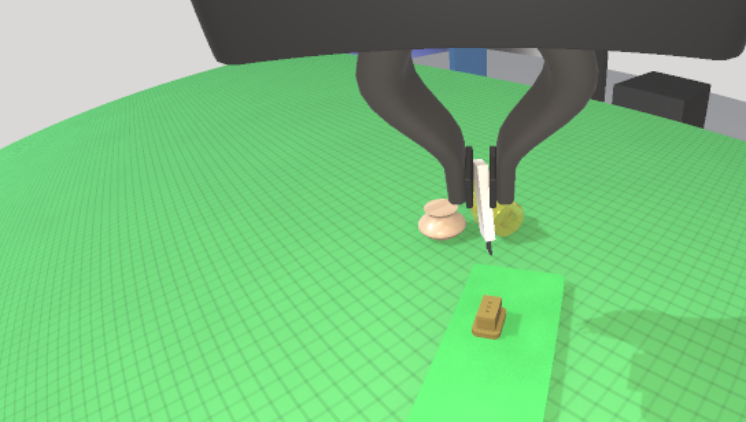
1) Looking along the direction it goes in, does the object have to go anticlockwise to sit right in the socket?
No
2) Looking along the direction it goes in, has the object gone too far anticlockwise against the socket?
Yes
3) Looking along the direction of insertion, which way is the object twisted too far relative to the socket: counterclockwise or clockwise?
counterclockwise
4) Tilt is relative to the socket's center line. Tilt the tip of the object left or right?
Left
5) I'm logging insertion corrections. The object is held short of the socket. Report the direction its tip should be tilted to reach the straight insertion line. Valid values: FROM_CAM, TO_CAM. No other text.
FROM_CAM
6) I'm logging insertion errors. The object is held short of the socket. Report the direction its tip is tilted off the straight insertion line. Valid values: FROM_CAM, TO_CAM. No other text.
TO_CAM
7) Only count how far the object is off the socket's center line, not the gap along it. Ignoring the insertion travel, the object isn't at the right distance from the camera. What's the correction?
Bring it closer to the camera.
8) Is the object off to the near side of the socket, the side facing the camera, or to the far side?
far
